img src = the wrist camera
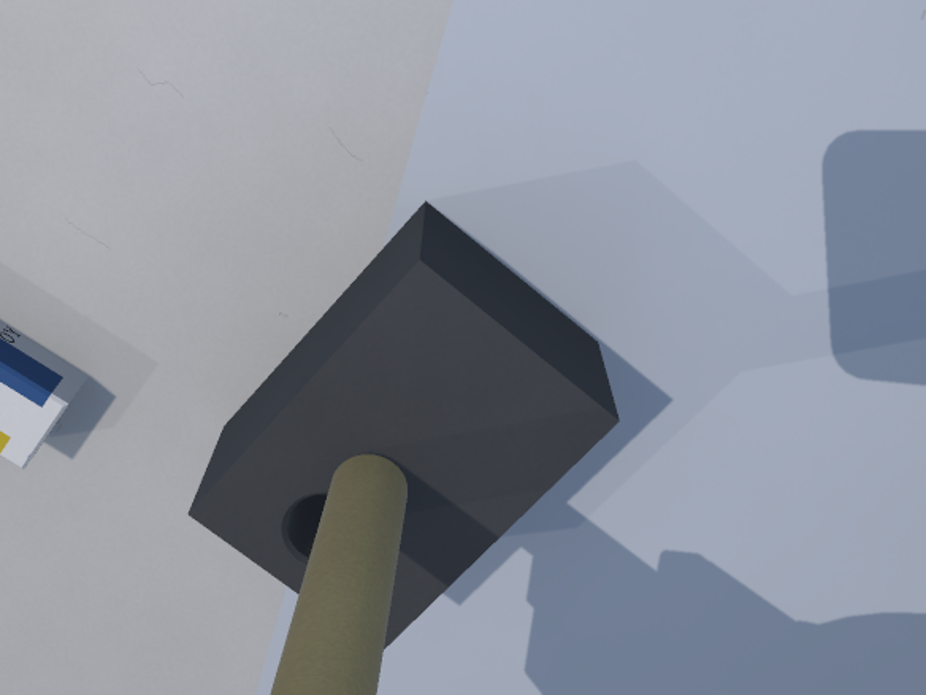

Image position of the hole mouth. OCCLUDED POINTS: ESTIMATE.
(326, 531)
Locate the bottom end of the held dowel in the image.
(369, 486)
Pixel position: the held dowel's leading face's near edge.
(375, 457)
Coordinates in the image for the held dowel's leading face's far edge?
(364, 515)
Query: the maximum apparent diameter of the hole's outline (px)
80
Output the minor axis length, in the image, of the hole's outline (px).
68
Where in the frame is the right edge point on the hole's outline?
(365, 538)
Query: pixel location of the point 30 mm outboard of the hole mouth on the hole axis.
(301, 657)
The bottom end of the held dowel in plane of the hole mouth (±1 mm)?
yes
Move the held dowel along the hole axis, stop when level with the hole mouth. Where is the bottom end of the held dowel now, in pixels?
(370, 485)
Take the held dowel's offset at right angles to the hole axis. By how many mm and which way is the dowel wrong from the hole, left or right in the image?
5.7 mm right
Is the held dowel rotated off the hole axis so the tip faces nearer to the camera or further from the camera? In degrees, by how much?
2.0° further
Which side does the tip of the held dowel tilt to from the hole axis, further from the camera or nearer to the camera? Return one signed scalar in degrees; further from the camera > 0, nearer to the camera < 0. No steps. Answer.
+2.0
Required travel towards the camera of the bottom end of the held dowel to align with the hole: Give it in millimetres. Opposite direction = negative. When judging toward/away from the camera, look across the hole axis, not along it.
-9.8
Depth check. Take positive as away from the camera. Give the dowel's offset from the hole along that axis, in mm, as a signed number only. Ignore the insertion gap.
-9.8
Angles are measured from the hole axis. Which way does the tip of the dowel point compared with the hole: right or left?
Right
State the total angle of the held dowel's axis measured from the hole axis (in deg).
3.0
